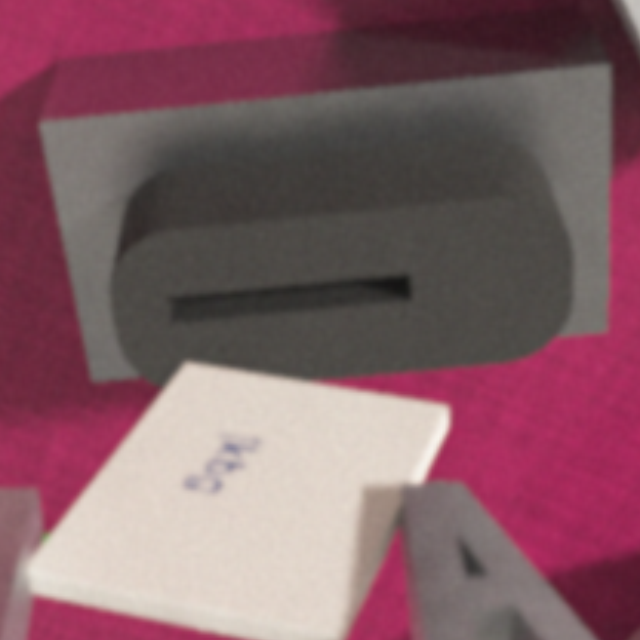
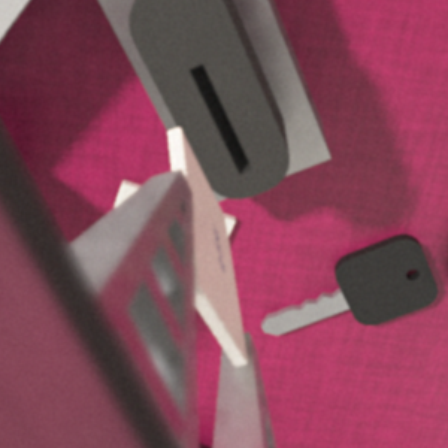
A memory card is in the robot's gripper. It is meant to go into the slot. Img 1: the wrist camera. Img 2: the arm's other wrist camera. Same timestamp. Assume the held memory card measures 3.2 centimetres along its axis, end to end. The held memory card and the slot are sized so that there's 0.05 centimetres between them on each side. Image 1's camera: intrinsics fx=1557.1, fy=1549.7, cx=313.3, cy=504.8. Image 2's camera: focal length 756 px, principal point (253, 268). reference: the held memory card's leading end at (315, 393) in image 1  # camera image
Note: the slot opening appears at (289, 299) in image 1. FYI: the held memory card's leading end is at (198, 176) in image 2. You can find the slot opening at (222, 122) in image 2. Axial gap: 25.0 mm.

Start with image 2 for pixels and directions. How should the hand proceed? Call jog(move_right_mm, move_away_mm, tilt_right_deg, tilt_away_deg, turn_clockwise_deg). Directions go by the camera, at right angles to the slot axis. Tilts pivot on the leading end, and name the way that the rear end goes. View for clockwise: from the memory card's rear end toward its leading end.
jog(4.0, 0.5, -8, -18, -5)
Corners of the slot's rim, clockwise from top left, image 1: (166, 297), (410, 273), (412, 300), (170, 324)
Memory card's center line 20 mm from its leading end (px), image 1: (234, 520)
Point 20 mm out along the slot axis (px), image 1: (292, 398)
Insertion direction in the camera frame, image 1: [-0.03, -0.57, 0.82]
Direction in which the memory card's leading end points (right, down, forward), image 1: [0.31, -0.55, 0.77]
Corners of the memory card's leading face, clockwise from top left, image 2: (167, 130), (180, 126), (224, 215), (214, 219)
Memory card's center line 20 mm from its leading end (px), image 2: (210, 267)
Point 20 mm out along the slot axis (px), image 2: (221, 167)
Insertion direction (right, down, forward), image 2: [-0.03, -0.57, 0.82]
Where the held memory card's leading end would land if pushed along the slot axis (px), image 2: (202, 118)
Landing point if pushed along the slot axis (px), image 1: (308, 267)
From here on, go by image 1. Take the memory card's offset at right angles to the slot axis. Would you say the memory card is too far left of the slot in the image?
No
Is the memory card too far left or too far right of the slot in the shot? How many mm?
Right, 2.0 mm
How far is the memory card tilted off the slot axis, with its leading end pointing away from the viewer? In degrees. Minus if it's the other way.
-1
